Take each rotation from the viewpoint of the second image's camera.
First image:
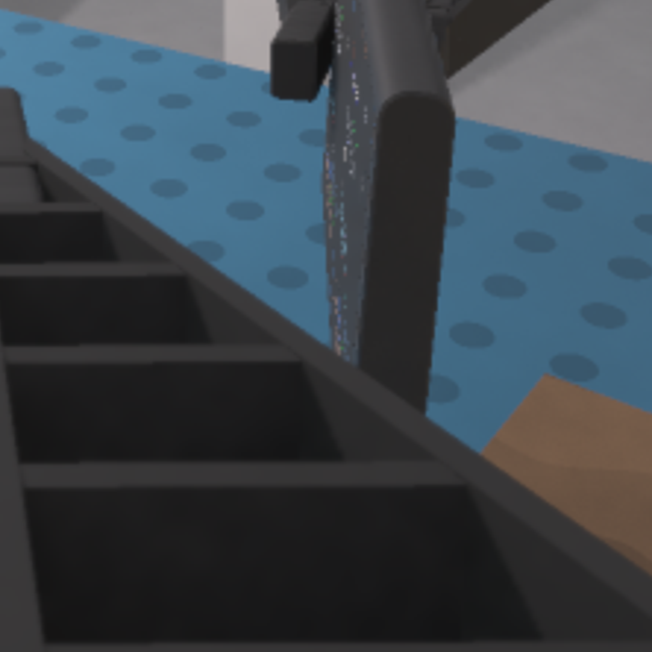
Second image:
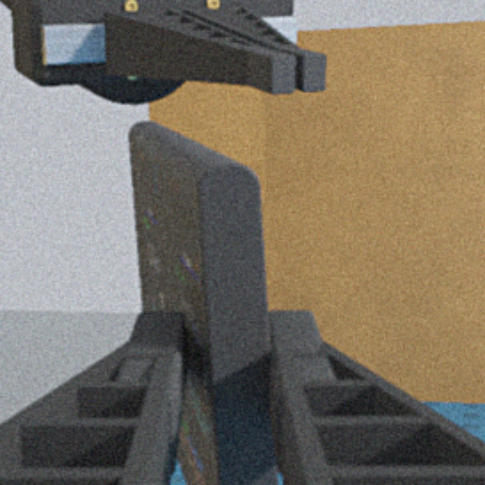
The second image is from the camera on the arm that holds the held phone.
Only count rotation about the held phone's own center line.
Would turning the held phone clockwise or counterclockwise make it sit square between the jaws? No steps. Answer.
clockwise

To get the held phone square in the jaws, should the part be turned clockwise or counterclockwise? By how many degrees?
clockwise, 3°

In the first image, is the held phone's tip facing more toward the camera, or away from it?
toward
